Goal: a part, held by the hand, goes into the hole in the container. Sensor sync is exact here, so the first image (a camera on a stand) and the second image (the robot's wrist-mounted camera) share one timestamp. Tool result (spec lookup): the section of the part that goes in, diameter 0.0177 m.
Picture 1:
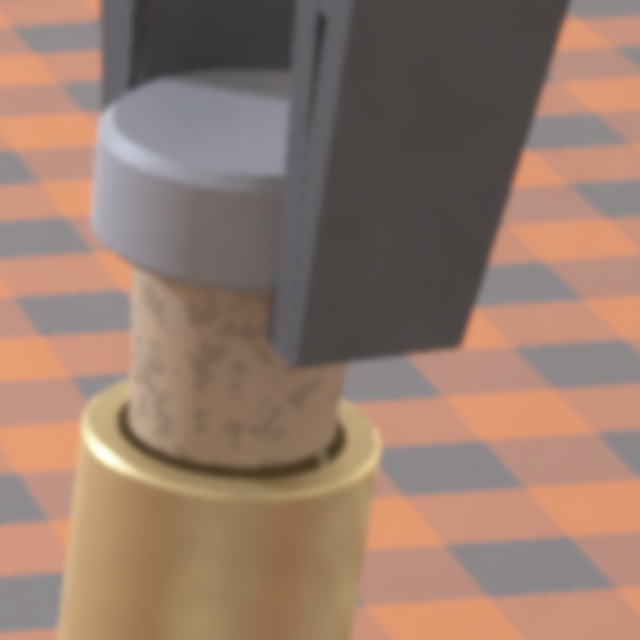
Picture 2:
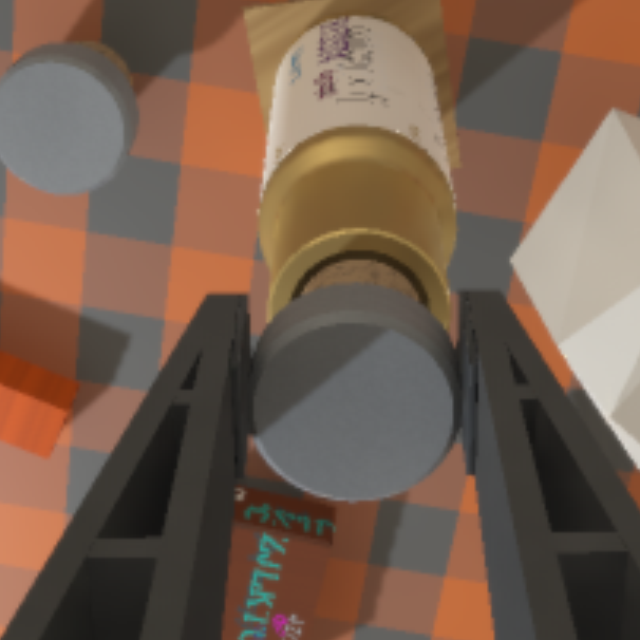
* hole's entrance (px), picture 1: (231, 428)
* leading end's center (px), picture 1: (231, 423)
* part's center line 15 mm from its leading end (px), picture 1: (249, 247)
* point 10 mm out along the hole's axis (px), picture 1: (246, 314)
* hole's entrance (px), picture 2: (359, 316)
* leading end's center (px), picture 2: (359, 317)
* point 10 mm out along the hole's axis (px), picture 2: (360, 350)
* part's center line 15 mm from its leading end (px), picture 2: (355, 371)
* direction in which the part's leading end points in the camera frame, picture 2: [0.04, -0.50, 0.87]
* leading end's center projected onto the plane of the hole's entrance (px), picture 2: (359, 316)
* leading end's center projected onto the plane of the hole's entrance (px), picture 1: (231, 428)
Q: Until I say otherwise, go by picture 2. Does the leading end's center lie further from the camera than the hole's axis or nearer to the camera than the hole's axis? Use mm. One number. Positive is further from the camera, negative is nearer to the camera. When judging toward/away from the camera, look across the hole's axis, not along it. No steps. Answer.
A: 0.0
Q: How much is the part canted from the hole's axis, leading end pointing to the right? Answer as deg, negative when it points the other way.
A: 2.1
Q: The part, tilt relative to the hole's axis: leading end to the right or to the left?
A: right
